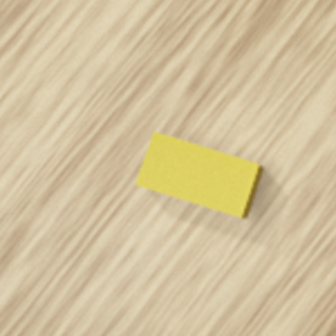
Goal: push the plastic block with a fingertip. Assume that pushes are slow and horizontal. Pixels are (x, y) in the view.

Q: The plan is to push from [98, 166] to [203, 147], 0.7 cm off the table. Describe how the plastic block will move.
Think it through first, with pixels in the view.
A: In the view, it goes mostly right.
The center of mass is at [201, 176].
The push's line passes above the center of mass.
Pushing right, above the center of mass, turns it clockwise.
Answer: It slides, and turns clockwise by about 20° (seen from above).
